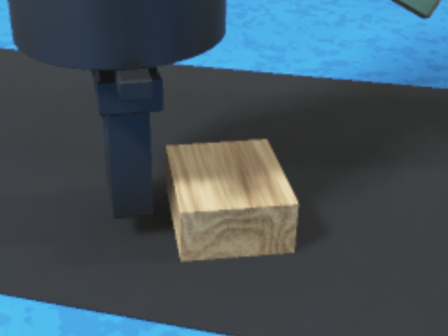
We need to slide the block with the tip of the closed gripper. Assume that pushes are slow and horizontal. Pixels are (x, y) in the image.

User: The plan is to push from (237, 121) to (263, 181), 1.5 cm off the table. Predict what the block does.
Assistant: It slides, and turns clockwise by about 35° (seen from above).
